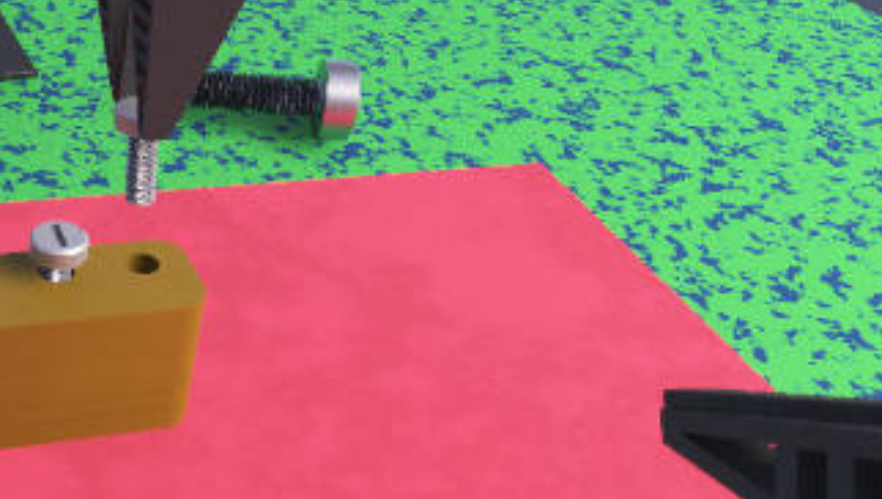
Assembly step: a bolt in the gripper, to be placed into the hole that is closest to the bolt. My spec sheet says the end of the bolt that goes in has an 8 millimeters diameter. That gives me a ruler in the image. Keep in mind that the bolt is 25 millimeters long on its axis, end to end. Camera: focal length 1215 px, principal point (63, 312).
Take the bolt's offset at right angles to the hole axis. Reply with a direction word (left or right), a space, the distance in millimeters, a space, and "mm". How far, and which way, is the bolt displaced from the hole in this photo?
left 2.7 mm
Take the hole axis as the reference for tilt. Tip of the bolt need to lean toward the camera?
No
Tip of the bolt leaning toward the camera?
Yes
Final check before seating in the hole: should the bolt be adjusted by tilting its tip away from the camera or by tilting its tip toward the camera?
It should be adjusted by tilting its tip 7° away from the camera.
